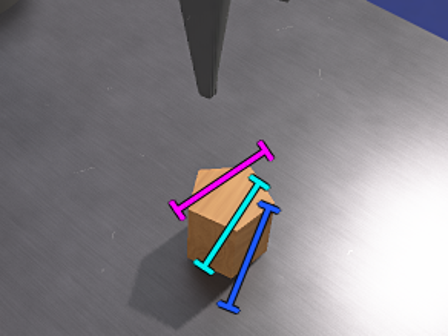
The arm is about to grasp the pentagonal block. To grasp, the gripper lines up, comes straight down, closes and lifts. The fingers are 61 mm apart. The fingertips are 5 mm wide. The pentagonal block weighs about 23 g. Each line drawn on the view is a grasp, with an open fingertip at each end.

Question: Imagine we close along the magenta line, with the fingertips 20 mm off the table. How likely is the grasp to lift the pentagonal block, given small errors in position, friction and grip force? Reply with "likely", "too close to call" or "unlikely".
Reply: unlikely
